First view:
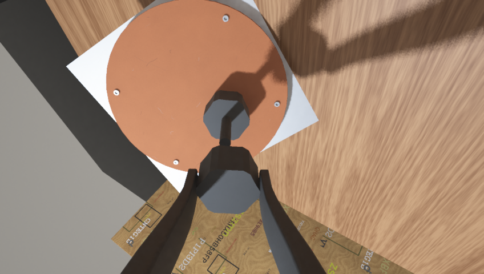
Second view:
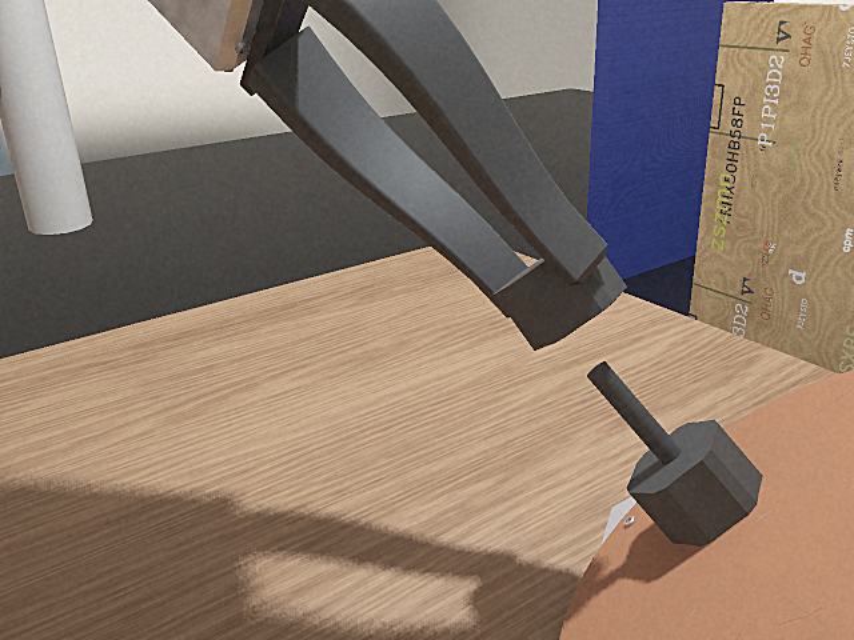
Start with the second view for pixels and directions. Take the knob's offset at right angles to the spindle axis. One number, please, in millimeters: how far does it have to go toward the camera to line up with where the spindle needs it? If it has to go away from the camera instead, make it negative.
+7 mm

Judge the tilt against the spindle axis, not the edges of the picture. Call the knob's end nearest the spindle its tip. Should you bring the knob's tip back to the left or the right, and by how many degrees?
The right, 5°

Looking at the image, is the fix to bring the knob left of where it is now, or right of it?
The fix is to bring it left.

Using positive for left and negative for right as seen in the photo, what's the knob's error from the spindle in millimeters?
-6 mm

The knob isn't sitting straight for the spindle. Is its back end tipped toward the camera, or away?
Away

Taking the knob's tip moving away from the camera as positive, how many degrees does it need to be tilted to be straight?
3°

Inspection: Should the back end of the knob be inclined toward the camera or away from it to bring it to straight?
The back end should be inclined 3° toward the camera.
